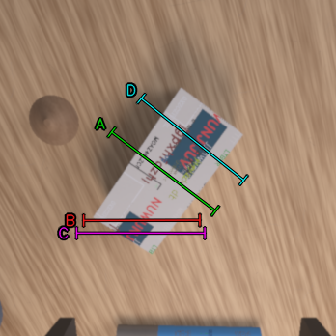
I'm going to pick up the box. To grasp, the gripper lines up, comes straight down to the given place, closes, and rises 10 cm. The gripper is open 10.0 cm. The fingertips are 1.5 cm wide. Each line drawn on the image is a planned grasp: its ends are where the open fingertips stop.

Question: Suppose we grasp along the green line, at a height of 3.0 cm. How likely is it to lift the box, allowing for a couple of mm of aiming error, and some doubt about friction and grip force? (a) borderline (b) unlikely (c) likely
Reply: c
